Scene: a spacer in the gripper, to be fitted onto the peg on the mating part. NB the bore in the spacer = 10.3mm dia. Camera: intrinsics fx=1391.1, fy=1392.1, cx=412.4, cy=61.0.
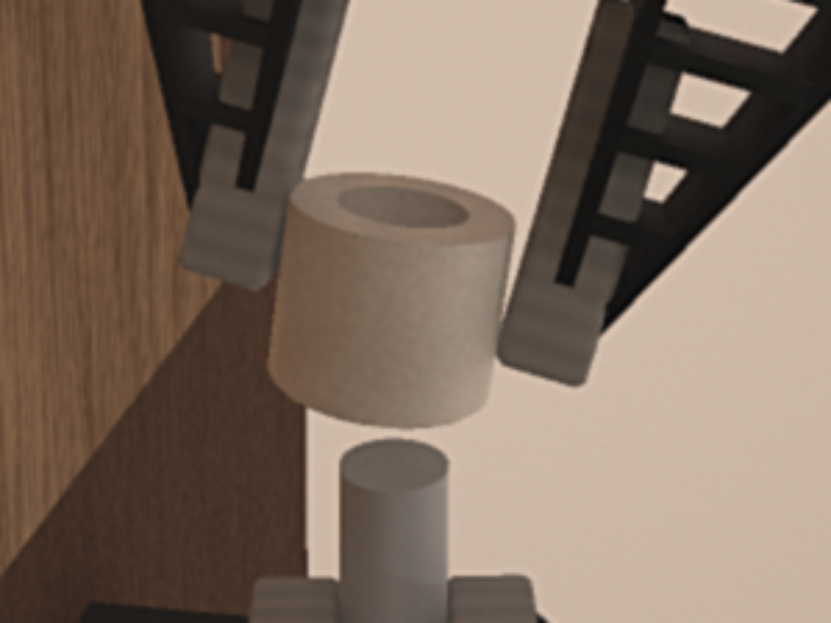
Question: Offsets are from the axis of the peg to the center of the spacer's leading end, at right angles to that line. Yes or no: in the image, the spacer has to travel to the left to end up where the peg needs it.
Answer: No
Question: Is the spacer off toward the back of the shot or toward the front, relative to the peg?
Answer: Toward the back
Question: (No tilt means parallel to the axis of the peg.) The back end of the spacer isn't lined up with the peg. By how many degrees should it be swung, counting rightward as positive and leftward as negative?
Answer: -7°
